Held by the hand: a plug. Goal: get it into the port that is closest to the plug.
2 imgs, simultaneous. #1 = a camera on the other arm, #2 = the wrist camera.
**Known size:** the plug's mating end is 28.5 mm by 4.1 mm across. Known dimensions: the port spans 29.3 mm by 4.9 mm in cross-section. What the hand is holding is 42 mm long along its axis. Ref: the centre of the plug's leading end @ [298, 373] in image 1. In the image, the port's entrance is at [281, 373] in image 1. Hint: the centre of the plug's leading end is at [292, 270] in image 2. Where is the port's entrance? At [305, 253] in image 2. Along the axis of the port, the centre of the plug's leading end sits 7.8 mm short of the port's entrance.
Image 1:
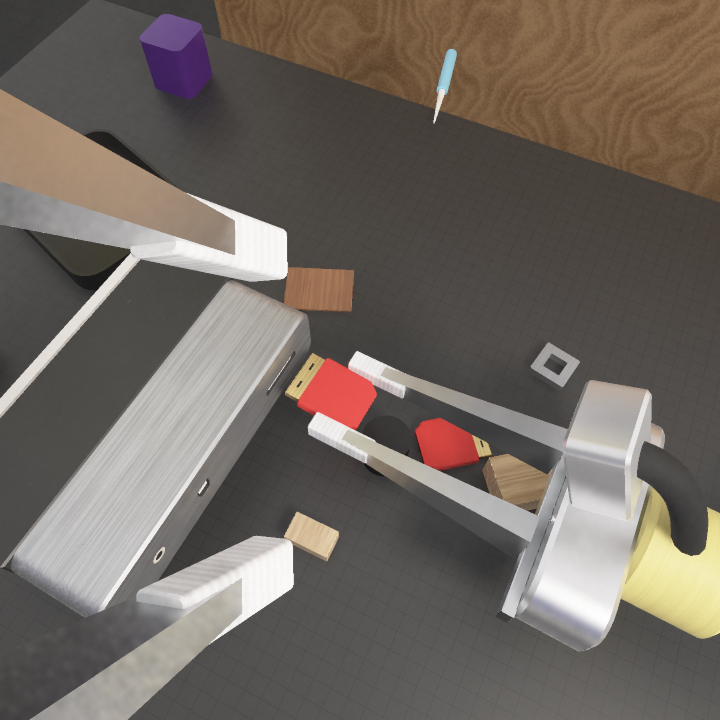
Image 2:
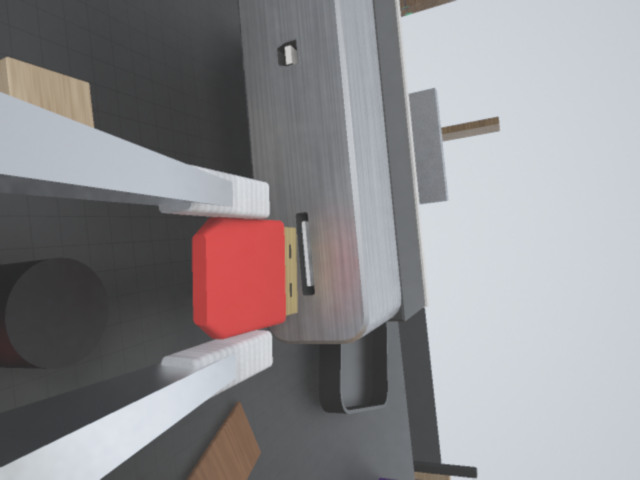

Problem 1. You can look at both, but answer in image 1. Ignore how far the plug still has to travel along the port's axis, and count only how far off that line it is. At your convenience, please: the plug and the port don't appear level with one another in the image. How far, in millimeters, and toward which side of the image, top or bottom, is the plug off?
Toward the top, 4.1 mm

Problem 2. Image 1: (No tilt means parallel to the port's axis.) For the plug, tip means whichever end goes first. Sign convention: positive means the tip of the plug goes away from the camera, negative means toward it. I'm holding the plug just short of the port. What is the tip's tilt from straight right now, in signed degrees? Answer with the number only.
-6

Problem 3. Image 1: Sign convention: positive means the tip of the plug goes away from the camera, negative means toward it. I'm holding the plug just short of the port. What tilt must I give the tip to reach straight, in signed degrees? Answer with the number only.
6

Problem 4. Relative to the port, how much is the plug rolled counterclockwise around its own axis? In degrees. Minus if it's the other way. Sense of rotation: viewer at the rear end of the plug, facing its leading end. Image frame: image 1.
-4

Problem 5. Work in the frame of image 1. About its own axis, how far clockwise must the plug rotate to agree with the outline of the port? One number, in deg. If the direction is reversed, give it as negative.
-4

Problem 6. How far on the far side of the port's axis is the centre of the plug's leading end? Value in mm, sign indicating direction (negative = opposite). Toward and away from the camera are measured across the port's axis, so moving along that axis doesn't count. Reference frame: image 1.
3.5

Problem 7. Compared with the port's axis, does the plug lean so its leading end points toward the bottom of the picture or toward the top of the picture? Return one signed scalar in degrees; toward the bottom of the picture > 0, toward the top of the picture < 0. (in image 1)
-3

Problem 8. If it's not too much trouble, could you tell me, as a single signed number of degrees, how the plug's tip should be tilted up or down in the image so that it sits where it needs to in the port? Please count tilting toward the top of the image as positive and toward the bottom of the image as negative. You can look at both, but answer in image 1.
-3°
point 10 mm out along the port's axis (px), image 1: [297, 381]
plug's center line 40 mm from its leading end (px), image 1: [363, 409]
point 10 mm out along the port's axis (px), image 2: [292, 254]
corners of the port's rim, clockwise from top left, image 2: [295, 213], [307, 211], [315, 295], [302, 295]
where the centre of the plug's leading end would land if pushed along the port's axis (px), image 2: [302, 268]
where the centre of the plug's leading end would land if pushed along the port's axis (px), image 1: [286, 367]
